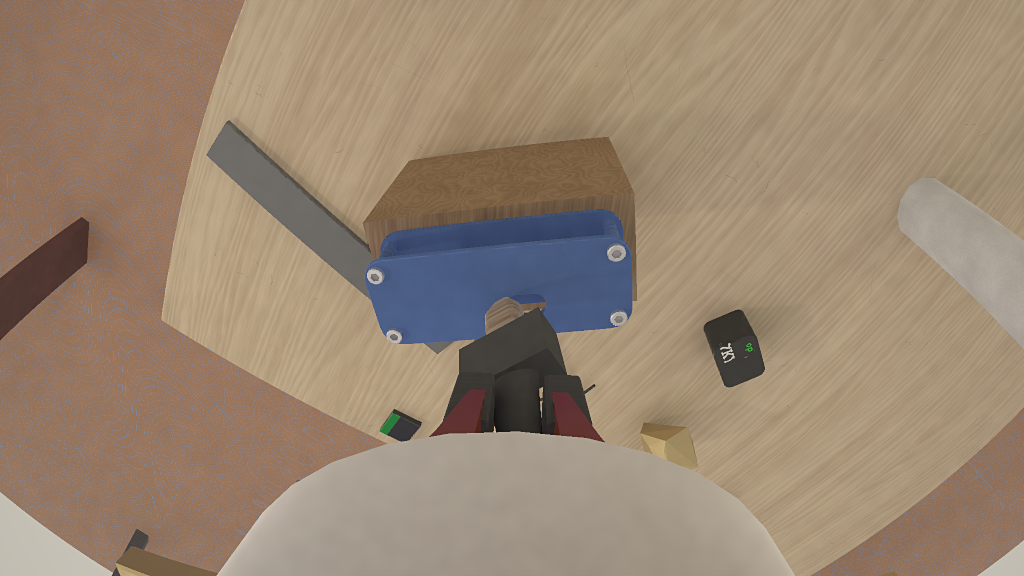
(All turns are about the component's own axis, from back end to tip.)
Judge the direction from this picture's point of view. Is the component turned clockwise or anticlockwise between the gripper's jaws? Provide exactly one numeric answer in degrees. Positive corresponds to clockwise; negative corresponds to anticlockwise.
-32
